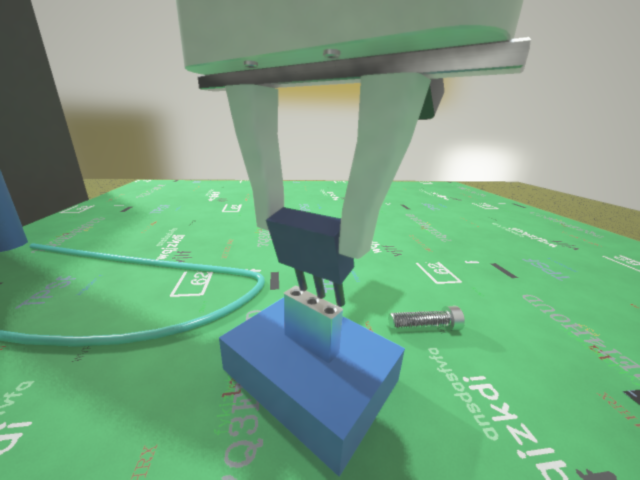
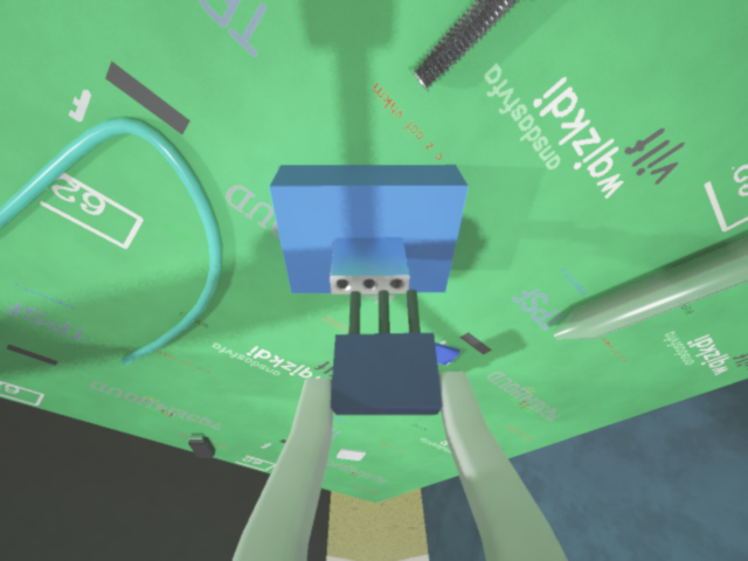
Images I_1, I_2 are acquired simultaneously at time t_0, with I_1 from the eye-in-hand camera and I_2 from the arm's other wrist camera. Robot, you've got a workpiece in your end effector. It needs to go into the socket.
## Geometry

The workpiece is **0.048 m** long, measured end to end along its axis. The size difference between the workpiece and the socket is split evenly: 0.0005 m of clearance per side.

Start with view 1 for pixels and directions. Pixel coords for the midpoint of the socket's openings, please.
(312, 300)

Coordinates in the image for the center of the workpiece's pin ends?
(321, 295)

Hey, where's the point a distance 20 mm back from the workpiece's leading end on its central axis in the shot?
(315, 267)

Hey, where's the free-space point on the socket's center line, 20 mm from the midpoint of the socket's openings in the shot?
(313, 269)

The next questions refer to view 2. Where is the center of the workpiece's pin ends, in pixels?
(383, 292)

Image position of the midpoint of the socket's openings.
(369, 284)

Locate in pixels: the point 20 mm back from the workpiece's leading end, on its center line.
(384, 336)

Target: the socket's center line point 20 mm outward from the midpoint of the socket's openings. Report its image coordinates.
(370, 318)

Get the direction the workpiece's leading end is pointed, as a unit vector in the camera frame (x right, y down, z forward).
[0.01, -0.83, 0.56]

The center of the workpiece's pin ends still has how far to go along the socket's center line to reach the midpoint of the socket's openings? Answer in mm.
6 mm

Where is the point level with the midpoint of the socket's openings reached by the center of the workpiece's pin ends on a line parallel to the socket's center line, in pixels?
(382, 283)

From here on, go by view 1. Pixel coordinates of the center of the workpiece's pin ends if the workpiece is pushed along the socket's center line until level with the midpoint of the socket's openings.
(321, 304)

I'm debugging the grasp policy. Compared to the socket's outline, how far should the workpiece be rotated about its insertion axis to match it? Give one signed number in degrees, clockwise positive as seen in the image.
3.8°

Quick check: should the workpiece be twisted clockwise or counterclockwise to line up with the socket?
clockwise

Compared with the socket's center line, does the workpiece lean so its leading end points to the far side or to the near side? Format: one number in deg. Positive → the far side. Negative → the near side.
12.2

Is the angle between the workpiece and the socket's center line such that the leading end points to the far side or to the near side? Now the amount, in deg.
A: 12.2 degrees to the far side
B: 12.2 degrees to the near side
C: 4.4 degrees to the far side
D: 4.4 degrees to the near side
A

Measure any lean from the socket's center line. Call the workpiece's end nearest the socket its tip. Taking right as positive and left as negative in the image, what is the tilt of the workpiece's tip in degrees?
10.5°

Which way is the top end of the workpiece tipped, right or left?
It's tipped left.

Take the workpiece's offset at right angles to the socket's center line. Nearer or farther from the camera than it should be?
nearer

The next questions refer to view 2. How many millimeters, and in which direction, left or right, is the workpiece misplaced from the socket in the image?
6 mm, right

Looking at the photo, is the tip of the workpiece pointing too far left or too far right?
It's pointing too far right.

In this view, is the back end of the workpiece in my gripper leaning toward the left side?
Yes
